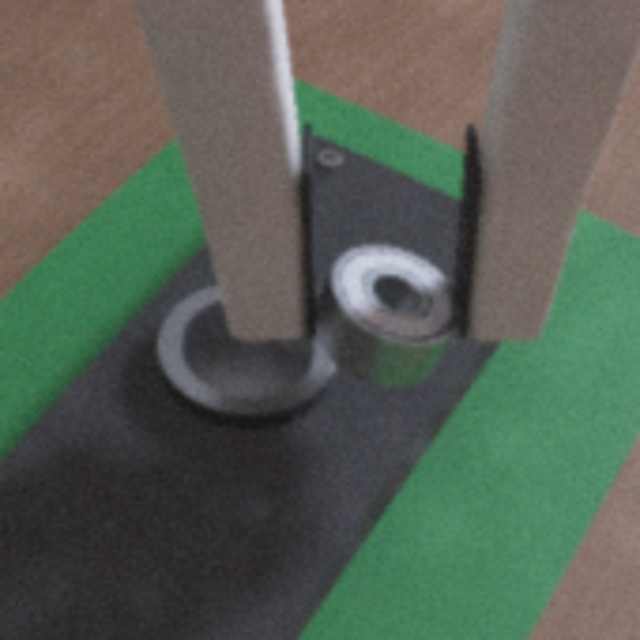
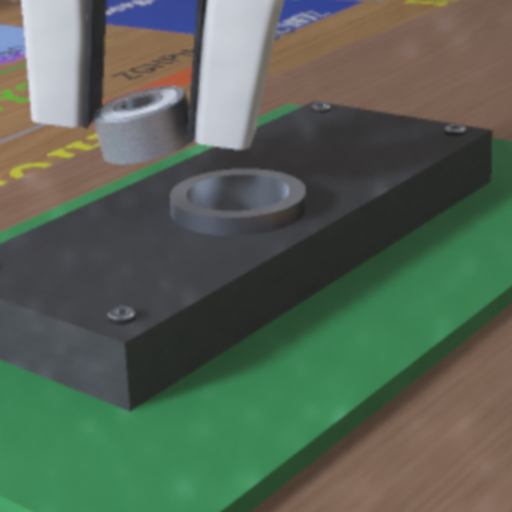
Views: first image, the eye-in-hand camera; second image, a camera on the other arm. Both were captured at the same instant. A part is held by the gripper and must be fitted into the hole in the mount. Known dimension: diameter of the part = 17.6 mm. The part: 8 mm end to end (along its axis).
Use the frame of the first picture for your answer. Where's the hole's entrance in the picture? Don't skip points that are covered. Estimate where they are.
x=248, y=345
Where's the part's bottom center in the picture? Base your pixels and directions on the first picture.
x=375, y=335
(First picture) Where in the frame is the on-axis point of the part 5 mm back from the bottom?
x=388, y=310
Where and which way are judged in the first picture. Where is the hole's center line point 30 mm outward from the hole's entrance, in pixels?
x=266, y=179
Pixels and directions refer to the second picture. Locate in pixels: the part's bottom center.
x=149, y=144
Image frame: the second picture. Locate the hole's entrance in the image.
x=237, y=192
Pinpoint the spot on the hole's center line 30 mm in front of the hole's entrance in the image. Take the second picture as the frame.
x=229, y=28
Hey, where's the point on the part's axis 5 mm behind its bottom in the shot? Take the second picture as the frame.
x=142, y=119
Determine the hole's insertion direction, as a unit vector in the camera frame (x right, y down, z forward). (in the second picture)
[0.08, 0.94, 0.34]
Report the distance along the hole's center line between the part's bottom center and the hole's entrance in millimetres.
7.8 mm
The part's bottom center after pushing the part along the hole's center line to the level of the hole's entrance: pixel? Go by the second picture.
x=152, y=184
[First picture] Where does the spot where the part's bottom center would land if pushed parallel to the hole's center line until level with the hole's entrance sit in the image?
x=366, y=373
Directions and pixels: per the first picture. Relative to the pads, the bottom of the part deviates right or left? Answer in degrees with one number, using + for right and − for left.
-18
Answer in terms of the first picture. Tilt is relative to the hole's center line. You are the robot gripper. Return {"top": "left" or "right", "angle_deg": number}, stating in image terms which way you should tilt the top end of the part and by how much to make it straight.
{"top": "left", "angle_deg": 10}
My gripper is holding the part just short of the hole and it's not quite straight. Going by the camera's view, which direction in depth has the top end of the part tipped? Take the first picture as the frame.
Away from the camera
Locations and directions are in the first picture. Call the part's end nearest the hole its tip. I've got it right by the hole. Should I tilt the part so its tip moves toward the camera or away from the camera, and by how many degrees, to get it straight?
Tip away from the camera, 3°
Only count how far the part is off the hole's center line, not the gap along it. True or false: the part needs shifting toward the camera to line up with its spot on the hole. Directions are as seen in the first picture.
False
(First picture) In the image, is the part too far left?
No
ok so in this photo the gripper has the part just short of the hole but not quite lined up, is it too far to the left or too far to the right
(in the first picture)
too far to the right
